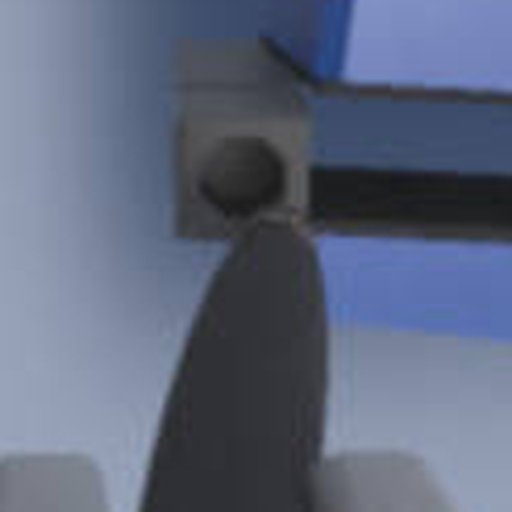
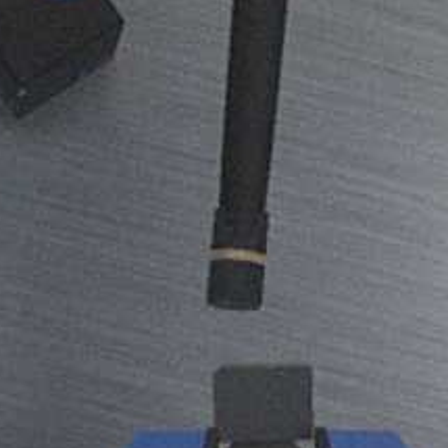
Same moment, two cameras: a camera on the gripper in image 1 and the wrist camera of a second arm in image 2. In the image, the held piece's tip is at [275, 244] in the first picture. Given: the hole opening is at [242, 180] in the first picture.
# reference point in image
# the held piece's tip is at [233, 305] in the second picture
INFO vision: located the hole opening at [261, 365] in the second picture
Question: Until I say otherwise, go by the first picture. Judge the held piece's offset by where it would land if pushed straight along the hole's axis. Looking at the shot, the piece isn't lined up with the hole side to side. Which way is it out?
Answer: Right

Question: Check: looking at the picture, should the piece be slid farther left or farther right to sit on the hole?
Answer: Farther left

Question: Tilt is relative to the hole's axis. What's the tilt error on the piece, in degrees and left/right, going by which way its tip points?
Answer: 3.8° right

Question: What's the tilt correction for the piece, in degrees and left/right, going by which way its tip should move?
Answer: 3.8° left

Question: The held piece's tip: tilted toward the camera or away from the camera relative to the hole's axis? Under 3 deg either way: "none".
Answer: Away

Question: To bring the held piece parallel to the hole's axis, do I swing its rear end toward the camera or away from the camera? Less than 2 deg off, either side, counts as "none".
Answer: Away

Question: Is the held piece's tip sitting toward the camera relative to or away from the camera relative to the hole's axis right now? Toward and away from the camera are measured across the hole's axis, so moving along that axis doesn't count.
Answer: Away

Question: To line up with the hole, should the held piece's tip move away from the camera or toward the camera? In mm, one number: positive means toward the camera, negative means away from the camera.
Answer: +3.0
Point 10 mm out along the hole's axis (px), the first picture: [248, 224]
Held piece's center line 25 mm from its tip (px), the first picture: [260, 328]
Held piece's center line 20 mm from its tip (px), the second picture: [251, 103]
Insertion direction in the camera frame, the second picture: [0.02, 0.98, -0.22]
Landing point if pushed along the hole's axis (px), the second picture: [234, 364]
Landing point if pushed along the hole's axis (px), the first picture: [271, 219]
